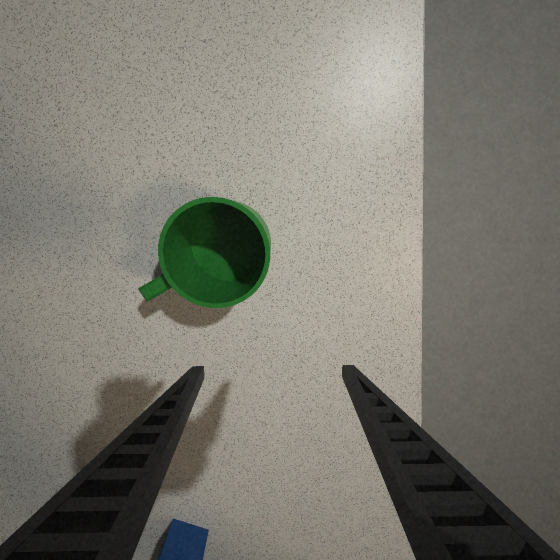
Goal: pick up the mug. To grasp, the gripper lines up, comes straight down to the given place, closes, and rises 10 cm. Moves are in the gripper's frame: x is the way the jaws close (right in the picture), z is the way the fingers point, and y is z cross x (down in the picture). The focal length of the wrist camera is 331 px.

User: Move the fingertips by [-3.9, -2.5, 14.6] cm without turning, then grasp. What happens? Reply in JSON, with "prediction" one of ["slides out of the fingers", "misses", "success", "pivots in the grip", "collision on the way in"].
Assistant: {"prediction": "collision on the way in"}

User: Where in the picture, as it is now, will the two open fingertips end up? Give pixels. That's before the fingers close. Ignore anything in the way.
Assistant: [190, 258] and [257, 258]

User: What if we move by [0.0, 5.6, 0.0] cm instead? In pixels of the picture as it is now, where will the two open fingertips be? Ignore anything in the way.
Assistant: [210, 493] and [336, 491]

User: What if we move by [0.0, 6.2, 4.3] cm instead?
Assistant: [225, 438] and [321, 436]

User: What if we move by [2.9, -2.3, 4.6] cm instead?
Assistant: [276, 287] and [381, 286]

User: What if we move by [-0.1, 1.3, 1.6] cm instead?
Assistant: [210, 381] and [331, 380]

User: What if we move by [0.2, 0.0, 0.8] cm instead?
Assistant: [213, 362] and [343, 361]

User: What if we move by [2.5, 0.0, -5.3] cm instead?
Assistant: [266, 479] and [494, 476]

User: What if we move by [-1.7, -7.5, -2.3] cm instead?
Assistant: [114, 160] and [309, 161]

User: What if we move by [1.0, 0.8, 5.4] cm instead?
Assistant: [243, 339] and [340, 338]
